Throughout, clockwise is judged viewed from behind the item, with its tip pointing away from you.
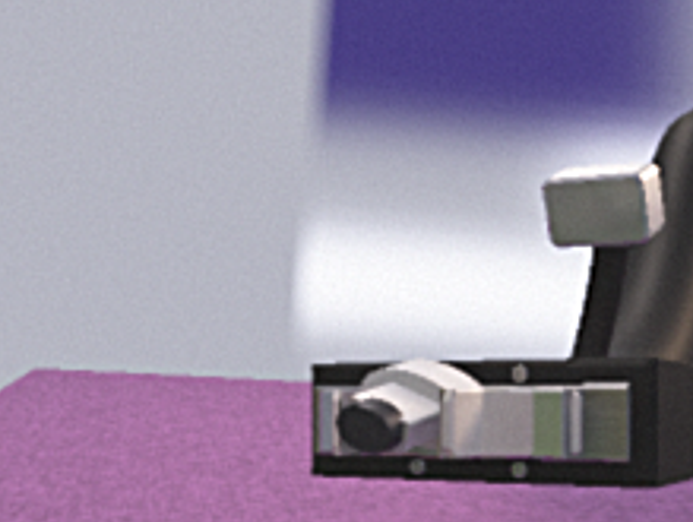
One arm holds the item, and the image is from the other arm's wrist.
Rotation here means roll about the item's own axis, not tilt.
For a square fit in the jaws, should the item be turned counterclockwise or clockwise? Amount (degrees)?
24° clockwise
